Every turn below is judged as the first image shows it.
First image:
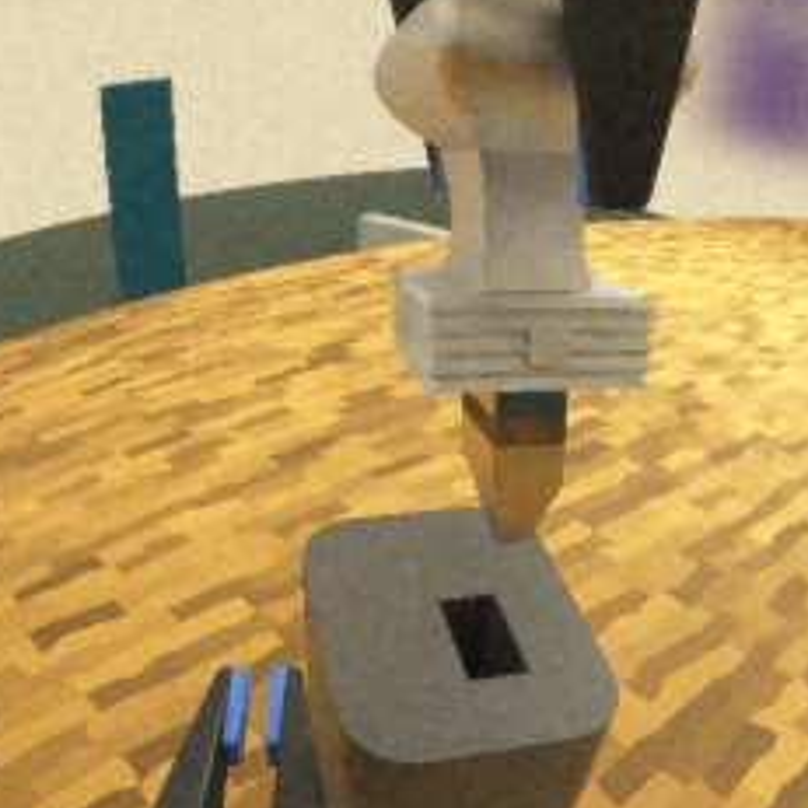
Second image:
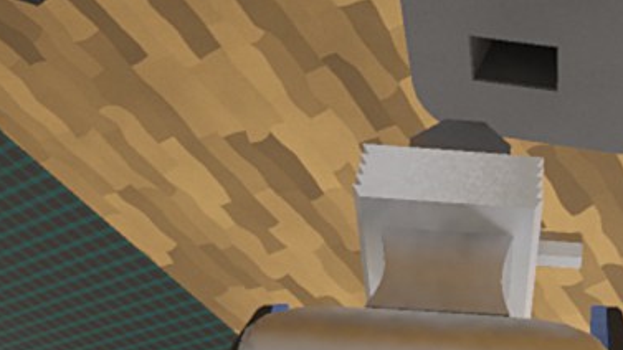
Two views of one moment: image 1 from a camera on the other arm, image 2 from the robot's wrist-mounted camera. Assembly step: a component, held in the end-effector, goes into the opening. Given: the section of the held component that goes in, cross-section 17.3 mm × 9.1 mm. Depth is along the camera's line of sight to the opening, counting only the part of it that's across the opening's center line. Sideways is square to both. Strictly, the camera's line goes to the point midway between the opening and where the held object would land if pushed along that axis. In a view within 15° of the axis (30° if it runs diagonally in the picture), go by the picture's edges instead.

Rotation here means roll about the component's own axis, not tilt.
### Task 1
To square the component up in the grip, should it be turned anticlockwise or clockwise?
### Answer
anticlockwise

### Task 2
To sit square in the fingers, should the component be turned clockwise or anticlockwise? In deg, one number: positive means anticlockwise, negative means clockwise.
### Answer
5.1
